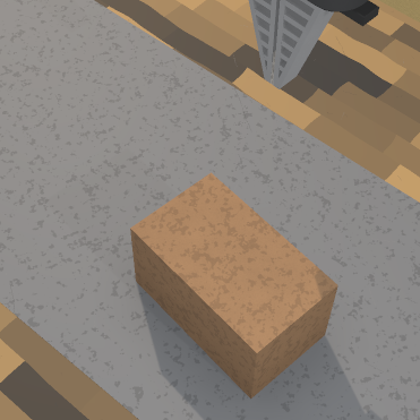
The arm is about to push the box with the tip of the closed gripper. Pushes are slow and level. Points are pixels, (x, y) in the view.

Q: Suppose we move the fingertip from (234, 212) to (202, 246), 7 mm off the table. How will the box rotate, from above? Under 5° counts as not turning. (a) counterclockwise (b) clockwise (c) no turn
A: a
